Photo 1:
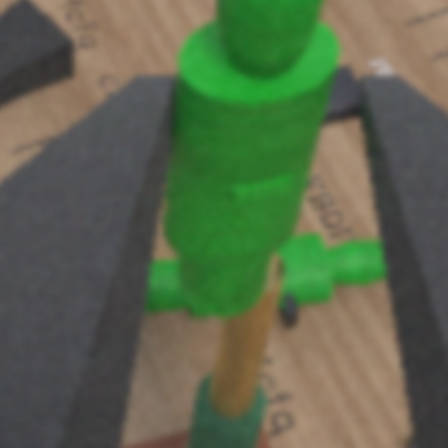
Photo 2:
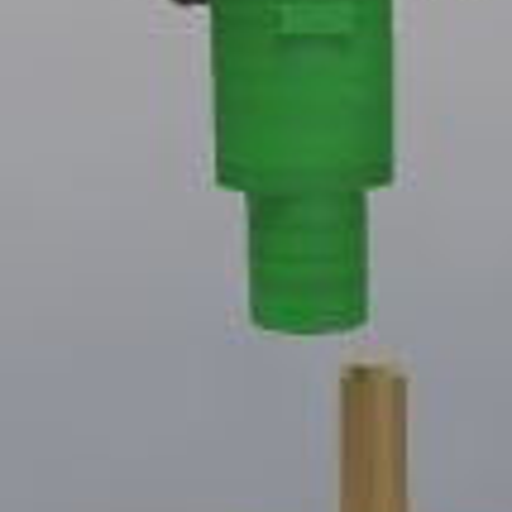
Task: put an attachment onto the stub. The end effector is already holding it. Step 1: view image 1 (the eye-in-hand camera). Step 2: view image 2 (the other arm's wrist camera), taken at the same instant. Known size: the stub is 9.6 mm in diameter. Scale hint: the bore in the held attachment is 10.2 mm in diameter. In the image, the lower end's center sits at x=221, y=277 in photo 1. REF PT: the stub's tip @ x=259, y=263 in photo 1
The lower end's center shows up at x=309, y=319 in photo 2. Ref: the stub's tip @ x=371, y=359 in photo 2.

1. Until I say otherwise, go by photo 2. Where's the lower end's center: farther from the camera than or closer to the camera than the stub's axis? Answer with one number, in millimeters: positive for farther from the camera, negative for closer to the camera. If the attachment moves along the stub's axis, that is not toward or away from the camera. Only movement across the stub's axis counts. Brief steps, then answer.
Photo 2: lower end at x=309, y=319, stub at x=371, y=359
Photo 1: lower end at x=221, y=277, stub at x=259, y=263
Let g be the gap along the axis, d the offset away from photo 2's camera, and s the offset to the right in photo 2
s ≈ -8.1 mm
In photo 2 it looks 5.2 mm out along the axis: 0.96 g + 0.27 d = 5.2
In photo 1 it looks -3.5 mm out along the axis: 0.51 g + 0.82 d + 0.26 s = -3.5
Solving: g = 7.1 mm, d = -6.1 mm
So: -6.1
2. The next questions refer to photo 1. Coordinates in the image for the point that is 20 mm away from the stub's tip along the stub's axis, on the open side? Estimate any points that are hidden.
x=271, y=203
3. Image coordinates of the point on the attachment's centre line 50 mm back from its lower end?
x=251, y=101
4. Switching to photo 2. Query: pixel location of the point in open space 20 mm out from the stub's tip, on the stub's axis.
x=369, y=211
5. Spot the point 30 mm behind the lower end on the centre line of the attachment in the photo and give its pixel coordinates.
x=303, y=86
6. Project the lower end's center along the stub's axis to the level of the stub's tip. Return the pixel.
x=310, y=372
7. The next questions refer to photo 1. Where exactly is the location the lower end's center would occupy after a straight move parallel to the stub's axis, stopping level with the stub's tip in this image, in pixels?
x=218, y=297
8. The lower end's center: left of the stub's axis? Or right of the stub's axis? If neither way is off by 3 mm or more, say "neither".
Left
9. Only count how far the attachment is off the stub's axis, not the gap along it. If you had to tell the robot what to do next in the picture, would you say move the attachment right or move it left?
I'd say move it right.
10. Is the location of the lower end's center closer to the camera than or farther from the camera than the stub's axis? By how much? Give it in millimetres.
Closer, 8.2 mm
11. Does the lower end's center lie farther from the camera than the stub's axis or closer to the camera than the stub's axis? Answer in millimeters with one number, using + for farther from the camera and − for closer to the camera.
-8.2
